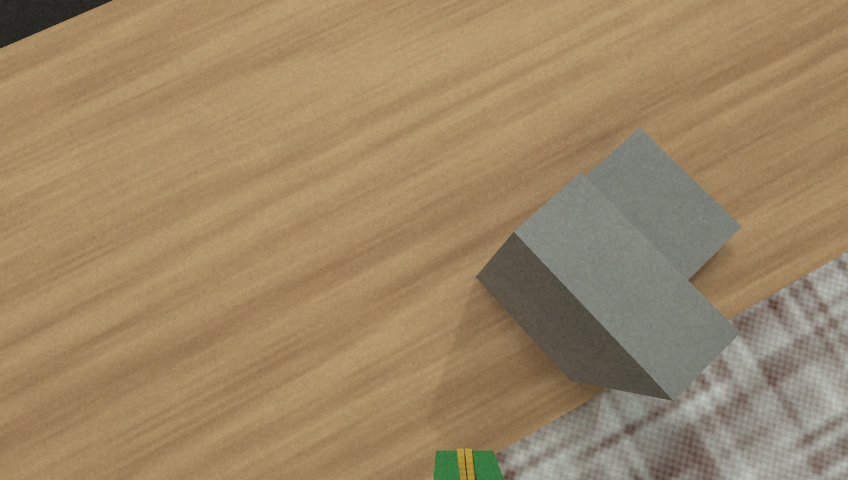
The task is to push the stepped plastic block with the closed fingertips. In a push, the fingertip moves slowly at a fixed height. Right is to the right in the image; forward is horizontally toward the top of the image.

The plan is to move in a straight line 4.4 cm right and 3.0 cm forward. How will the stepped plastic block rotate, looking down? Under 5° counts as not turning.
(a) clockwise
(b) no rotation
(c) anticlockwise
c

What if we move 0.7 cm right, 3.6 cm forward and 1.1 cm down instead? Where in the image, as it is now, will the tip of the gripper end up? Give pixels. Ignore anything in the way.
(487, 292)
